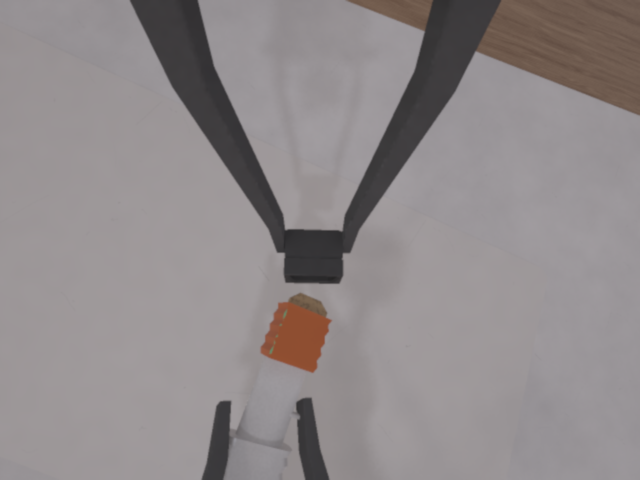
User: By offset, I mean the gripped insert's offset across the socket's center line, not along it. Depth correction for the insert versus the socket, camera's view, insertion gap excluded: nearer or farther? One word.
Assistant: nearer

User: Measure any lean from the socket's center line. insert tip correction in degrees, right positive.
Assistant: -18.4

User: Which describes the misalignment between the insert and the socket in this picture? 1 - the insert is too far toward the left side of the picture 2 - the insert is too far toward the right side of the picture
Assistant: 1
